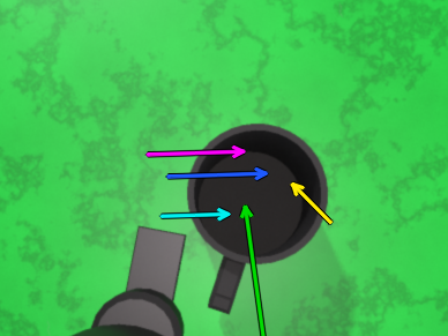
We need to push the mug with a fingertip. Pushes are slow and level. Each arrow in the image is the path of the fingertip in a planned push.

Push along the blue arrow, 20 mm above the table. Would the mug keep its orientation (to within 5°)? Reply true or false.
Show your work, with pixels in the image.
The push goes from (168, 176) to (265, 173).
In the image, it goes mostly right.
The center of mass is at (249, 210).
The push's line passes above the center of mass.
Pushing right, above the center of mass, turns it clockwise.
Answer: false
